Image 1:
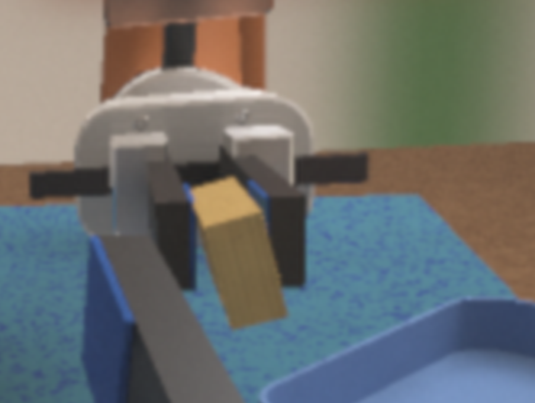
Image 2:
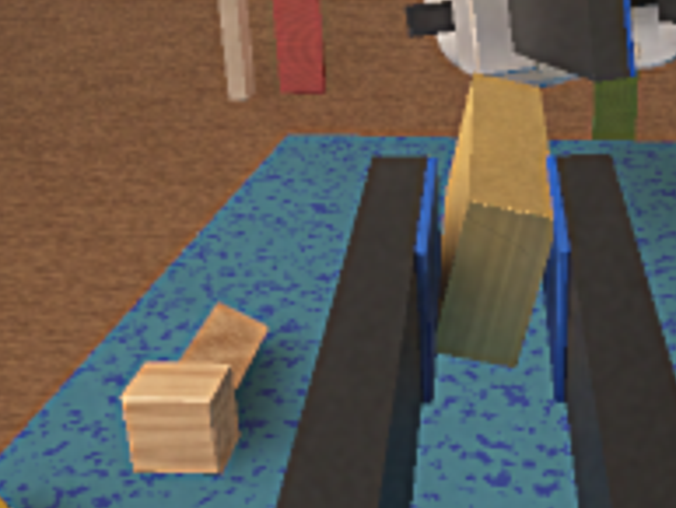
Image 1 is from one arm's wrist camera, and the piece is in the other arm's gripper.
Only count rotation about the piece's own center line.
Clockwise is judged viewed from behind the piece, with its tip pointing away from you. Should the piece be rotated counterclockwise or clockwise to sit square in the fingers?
counterclockwise
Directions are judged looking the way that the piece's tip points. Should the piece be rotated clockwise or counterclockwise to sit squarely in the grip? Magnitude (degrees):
counterclockwise, 13°
